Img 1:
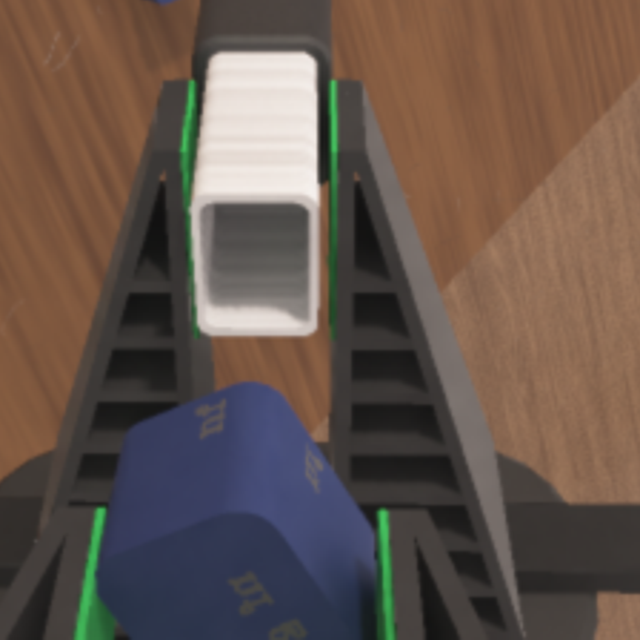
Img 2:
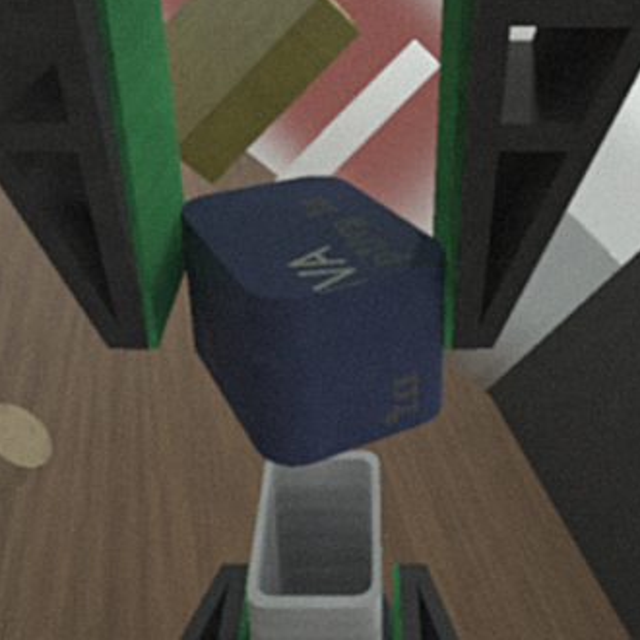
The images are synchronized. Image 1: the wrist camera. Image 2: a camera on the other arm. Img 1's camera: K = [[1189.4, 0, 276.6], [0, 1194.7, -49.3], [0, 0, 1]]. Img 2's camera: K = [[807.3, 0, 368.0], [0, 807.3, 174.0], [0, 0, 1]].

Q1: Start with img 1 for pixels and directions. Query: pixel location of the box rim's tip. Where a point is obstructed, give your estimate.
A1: (255, 267)
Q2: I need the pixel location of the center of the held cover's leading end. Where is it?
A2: (249, 491)
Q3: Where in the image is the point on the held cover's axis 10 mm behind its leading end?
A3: (241, 593)
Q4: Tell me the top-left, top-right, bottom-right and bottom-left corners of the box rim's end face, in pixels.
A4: (189, 193), (318, 193), (317, 336), (198, 335)
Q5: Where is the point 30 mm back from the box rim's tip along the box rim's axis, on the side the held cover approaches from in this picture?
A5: (242, 542)
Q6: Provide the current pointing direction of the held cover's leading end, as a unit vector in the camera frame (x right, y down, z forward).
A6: [0.04, -0.37, 0.93]
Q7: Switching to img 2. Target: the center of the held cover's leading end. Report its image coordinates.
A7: (310, 373)
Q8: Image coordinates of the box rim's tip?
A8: (318, 520)
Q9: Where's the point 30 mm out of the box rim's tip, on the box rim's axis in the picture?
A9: (308, 270)
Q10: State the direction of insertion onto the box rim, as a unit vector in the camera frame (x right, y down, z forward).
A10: [0.00, 0.90, 0.44]
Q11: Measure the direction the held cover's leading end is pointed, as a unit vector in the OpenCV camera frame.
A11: [0.02, 0.94, 0.33]
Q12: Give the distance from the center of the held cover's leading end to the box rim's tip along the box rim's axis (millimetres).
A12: 22.4 mm
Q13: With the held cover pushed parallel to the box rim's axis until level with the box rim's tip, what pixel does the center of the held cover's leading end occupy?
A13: (318, 556)
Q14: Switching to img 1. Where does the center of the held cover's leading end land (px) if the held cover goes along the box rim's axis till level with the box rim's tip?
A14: (258, 297)
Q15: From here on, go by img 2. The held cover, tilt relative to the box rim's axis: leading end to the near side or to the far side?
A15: Near side
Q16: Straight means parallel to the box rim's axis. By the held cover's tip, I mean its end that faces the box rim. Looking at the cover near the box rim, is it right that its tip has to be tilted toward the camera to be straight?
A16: No
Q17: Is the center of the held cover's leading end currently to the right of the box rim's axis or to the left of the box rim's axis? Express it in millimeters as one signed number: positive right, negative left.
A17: -0.2
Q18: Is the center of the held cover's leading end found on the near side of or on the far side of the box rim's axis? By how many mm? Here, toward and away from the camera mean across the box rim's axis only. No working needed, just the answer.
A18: Near side, 4.1 mm
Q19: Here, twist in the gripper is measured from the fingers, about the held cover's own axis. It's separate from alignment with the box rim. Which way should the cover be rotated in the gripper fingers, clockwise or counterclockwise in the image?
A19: Clockwise
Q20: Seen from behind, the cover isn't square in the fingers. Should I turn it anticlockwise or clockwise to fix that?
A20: clockwise
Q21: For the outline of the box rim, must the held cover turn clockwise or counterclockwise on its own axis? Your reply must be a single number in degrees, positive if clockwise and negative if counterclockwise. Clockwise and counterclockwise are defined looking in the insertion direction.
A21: +28
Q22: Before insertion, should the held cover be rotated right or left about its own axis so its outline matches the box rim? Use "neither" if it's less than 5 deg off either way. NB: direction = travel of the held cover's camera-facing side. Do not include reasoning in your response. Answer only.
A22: Left
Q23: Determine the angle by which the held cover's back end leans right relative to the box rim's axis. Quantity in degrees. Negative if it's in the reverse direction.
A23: -1
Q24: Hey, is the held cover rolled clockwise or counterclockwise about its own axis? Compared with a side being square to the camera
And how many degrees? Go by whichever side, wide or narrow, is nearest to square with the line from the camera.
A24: Counterclockwise, 22 deg
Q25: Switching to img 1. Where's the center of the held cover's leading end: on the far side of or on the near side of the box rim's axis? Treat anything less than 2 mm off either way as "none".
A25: Far side
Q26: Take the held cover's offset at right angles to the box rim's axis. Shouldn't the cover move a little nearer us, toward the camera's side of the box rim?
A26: Yes
